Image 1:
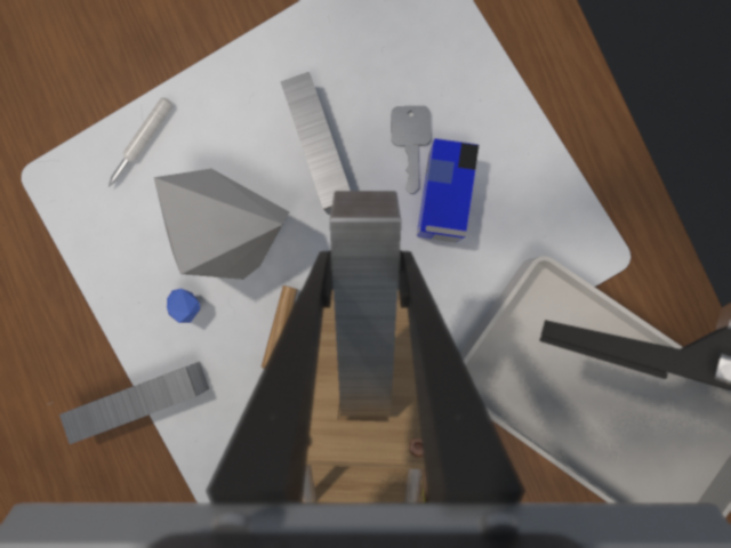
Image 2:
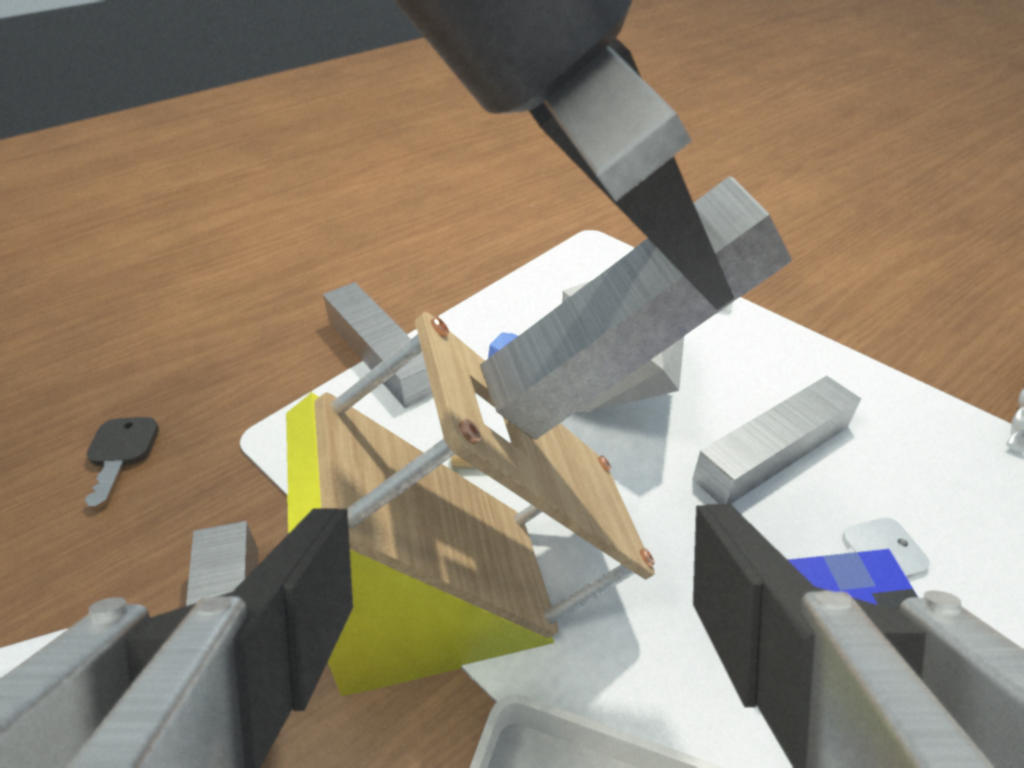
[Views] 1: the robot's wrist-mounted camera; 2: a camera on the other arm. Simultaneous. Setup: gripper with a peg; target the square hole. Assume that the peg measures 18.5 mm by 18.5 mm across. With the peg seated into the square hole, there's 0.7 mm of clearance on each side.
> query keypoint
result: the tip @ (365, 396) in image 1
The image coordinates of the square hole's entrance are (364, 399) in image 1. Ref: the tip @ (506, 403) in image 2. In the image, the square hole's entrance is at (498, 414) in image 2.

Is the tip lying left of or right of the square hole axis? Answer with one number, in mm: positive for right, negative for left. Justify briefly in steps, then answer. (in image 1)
Tip at (365, 396), square hole at (364, 399)
Gap along the axis ≈ 4.4 mm
Pushed straight in, it lands at (365, 403)
Its miss has a component of 1.0 px right
Scale that way ≈ 2.53 px/mm
Offset = 1.0 / 2.53 = 0.4 mm
So: 0.4

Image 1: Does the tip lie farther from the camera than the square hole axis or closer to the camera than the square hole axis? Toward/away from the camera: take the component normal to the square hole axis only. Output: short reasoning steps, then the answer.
Image 1: tip at (365, 396), square hole at (364, 399)
Image 2: tip at (506, 403), square hole at (498, 414)
Let g be the gap along the axis, d the offset away from image 1's camera, and s the offset to the right in image 1
s ≈ 0.4 mm
In image 1 it looks 1.0 mm out along the axis: 0.61 g + 0.79 d = 1.0
In image 2 it looks 3.6 mm out along the axis: 0.95 g + 0.22 d - 0.21 s = 3.6
Solving: g = 4.4 mm, d = -2.1 mm
So: Closer

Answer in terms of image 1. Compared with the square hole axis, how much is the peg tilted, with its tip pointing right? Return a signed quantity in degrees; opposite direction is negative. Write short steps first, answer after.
Tip at (365, 396)
50 mm back along its center line: (365, 294)
If it were straight, that would be at (365, 294)
The difference has a component of 0.0 px right
At about 3.15 px/mm, that's 0.0 / 3.15 = 0.0 mm
Its tail end leans asin(0.0 / 50) = 0° that way
So: 0
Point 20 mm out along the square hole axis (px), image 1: (364, 364)
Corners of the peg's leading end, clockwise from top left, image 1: (344, 379), (386, 379), (388, 415), (342, 415)
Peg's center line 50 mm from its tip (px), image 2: (656, 294)
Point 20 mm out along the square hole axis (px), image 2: (554, 373)
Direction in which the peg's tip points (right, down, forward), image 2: [-0.78, 0.57, 0.27]
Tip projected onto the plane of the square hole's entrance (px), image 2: (494, 412)

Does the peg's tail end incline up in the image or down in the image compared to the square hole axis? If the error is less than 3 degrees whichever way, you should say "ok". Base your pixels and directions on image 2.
ok

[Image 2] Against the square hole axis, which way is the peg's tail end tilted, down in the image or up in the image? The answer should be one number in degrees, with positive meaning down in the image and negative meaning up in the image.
0

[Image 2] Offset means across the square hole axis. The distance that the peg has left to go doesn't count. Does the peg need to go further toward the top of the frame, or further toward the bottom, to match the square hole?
Further toward the bottom

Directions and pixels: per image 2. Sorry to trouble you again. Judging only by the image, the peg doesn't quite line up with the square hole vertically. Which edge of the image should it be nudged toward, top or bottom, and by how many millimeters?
Bottom, 1.1 mm
